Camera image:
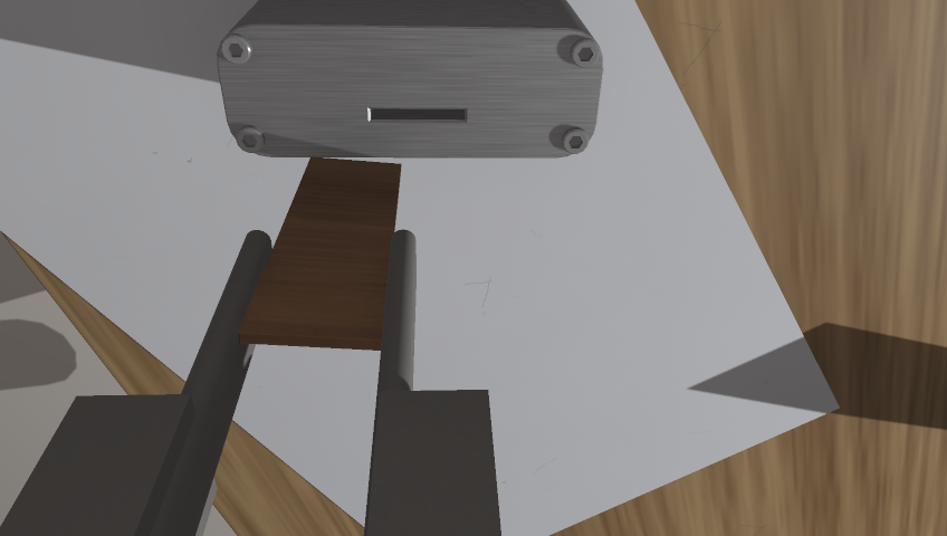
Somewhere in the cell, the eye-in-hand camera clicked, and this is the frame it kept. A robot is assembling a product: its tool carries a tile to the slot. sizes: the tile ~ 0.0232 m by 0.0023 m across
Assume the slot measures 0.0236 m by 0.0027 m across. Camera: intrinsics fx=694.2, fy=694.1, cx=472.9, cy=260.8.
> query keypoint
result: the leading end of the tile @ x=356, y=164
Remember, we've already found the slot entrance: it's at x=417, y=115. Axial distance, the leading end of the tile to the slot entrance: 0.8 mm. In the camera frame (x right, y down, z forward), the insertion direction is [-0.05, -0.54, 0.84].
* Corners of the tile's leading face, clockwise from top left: x=310, y=156, x=401, y=163, x=401, y=171, x=310, y=164
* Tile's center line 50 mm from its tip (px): x=332, y=260
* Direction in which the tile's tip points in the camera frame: [-0.05, -0.50, 0.86]
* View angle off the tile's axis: 23°
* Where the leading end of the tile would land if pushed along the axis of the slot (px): x=356, y=162
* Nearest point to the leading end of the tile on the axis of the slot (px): x=417, y=116
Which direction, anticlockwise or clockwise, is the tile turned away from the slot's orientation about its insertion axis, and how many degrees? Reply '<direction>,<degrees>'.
clockwise,5
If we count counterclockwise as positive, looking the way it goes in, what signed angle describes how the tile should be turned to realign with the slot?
5°
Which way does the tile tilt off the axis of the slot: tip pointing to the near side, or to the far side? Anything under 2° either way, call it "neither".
Far side
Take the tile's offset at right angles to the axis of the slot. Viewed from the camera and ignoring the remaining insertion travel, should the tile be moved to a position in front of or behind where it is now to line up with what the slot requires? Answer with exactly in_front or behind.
in_front
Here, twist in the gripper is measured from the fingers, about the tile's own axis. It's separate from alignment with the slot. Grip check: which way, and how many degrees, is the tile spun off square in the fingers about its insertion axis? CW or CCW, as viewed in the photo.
CW 5°
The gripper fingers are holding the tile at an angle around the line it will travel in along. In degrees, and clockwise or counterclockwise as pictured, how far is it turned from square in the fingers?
5 degrees, clockwise
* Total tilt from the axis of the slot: 3°
